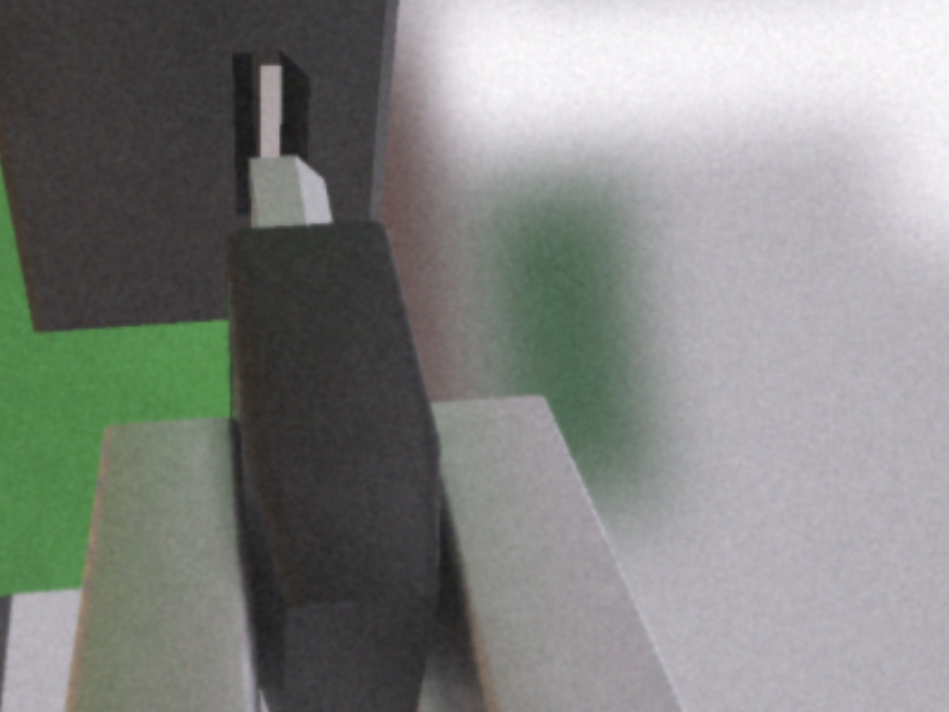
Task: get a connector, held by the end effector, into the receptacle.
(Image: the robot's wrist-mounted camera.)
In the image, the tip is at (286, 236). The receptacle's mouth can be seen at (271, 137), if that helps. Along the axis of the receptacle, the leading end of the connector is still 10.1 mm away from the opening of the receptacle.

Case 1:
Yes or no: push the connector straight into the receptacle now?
Yes. It's lined up and straight, so guide it straight in.
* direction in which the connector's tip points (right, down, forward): [-0.09, -0.66, 0.75]
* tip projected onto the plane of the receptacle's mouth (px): (271, 136)
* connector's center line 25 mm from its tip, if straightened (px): (339, 602)
